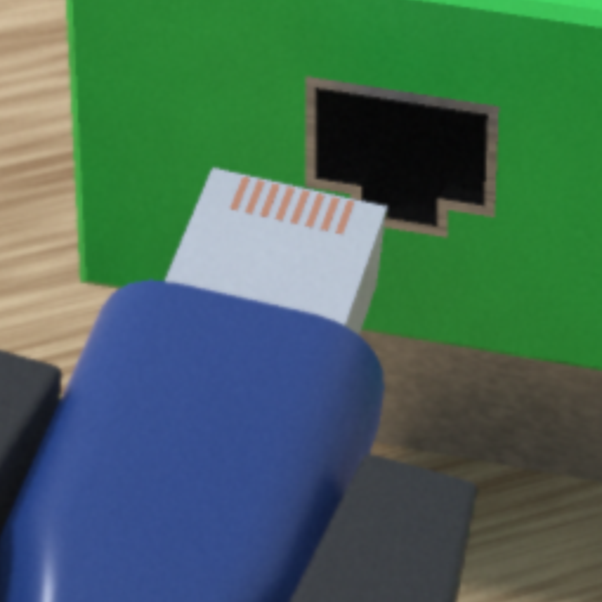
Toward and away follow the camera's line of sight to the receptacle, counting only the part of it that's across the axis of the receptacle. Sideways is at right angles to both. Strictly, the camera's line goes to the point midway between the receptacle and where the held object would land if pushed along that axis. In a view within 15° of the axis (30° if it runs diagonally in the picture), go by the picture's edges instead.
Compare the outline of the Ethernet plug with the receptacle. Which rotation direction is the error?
Clockwise
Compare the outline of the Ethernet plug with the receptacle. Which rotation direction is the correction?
Counterclockwise
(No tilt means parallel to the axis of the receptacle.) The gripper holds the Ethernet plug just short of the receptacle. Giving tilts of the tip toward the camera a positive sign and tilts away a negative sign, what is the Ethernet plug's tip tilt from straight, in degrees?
+4°
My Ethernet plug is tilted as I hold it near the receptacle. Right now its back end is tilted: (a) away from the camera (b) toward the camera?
a
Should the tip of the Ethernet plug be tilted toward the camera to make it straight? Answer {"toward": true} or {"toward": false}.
{"toward": false}
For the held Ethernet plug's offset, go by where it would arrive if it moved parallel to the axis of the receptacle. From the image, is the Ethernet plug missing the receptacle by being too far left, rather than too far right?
Yes
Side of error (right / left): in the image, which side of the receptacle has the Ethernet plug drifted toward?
Left
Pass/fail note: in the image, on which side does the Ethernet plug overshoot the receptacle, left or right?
Left
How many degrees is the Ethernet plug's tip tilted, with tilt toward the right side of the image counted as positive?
-6°
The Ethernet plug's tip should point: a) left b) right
b
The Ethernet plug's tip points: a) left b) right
a
